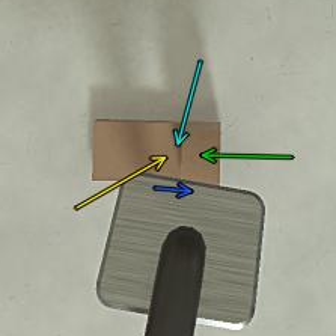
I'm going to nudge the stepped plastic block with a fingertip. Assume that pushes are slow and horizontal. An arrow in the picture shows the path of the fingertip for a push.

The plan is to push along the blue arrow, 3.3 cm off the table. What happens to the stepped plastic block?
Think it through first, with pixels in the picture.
The push goes from (154, 188) to (190, 191).
In the picture, it goes mostly right.
The center of mass is at (175, 153). Projected to the push's height, it's at (172, 160).
The push's line passes below the center of mass.
Pushing right, below the center of mass, turns it counterclockwise.
Answer: It slides, and turns counterclockwise by about 10° (seen from above).
